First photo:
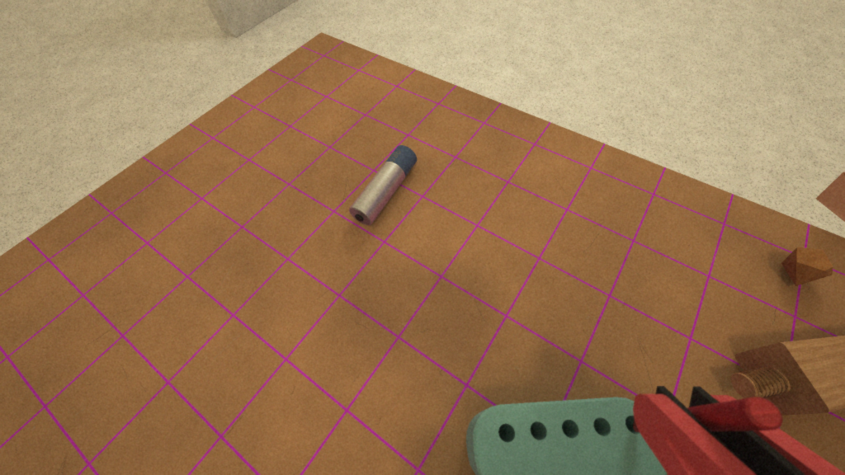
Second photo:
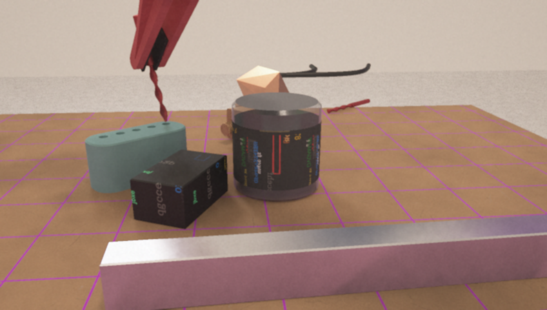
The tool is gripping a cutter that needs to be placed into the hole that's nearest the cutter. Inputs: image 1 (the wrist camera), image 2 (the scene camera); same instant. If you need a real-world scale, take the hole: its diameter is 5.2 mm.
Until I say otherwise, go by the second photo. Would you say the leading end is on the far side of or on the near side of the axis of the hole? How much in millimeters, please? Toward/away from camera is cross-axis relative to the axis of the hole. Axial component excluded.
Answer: 0.0 mm

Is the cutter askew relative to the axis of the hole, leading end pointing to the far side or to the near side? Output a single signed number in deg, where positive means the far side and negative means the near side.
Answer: 5.1

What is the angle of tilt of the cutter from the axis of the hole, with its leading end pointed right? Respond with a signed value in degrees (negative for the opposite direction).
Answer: 10.5

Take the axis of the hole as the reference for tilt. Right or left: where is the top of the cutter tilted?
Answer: left
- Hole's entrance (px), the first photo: [633, 424]
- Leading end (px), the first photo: [637, 424]
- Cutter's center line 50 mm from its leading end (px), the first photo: [715, 417]
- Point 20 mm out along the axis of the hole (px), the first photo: [671, 422]
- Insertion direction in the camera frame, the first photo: [0.03, 0.50, 0.86]
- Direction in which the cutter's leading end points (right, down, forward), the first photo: [0.23, 0.49, 0.84]
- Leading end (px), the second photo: [165, 120]
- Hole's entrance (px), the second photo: [166, 123]
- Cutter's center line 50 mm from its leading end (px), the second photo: [143, 41]
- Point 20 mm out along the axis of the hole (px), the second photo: [163, 92]
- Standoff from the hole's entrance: 2.1 mm
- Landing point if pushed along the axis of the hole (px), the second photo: [166, 123]
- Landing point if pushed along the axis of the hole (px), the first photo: [633, 424]

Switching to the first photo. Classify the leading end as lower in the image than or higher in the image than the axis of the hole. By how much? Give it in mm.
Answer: 0.0 mm
